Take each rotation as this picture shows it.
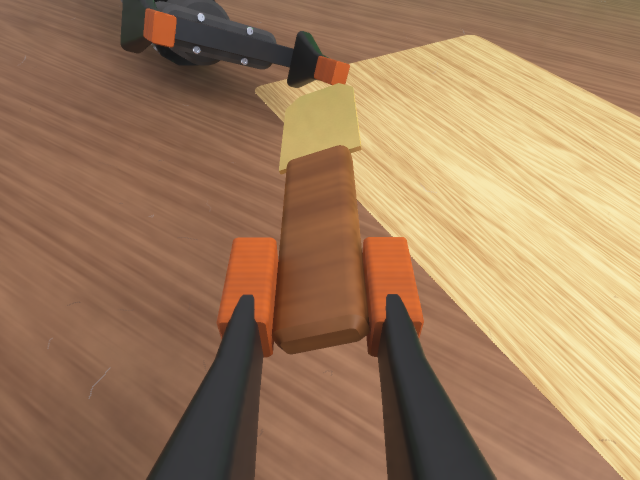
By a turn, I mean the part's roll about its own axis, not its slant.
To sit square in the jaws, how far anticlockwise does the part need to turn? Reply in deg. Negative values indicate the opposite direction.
-19.7
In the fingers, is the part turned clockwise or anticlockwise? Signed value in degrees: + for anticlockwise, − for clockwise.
19.7
